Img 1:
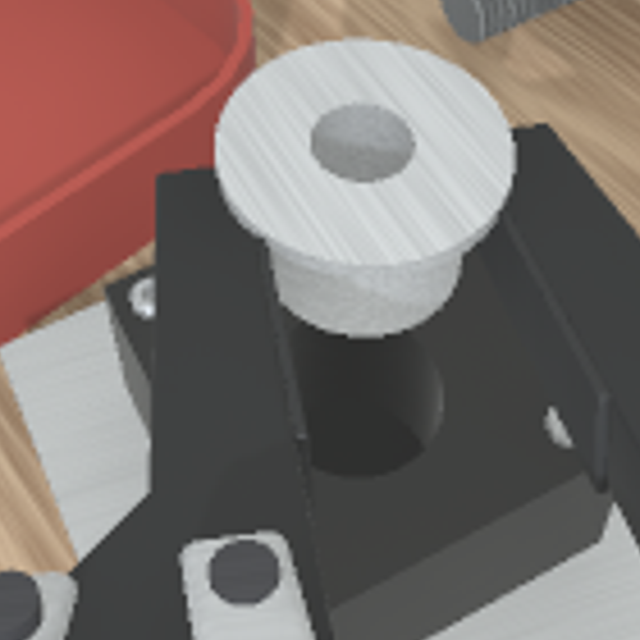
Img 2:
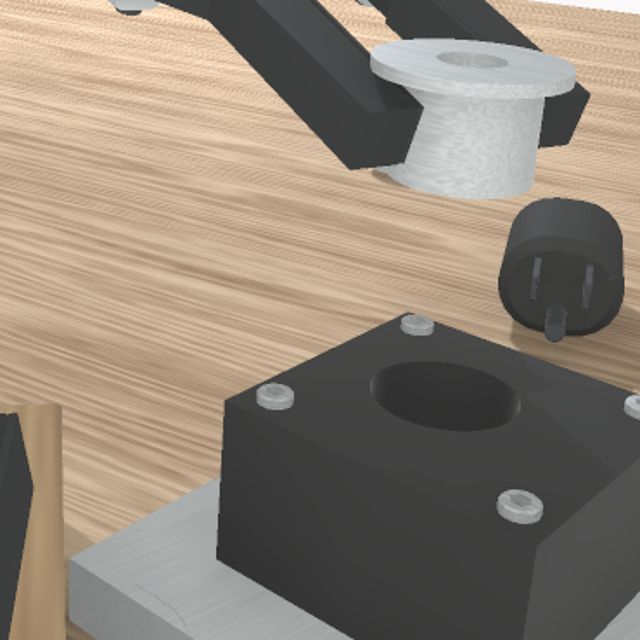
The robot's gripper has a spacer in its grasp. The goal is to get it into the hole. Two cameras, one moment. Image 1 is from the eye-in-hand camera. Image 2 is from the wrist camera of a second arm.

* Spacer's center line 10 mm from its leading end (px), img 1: (360, 190)
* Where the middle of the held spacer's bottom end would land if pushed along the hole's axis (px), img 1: (355, 408)
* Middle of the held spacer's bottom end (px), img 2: (458, 174)
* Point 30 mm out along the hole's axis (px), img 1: (353, 257)
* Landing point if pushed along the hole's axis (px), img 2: (434, 386)
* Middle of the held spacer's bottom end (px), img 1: (358, 248)
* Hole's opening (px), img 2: (444, 394)
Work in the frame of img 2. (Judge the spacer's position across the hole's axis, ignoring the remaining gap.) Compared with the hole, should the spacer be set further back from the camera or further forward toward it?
Further forward
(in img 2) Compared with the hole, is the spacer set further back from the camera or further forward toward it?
Further back
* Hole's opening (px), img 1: (351, 390)
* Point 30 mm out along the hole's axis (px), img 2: (465, 214)
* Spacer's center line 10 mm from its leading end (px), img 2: (466, 110)
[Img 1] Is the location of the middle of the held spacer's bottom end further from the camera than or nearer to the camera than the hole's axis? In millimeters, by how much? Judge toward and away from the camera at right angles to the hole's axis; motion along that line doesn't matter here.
2.6 mm nearer
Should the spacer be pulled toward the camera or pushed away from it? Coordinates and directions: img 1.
pushed
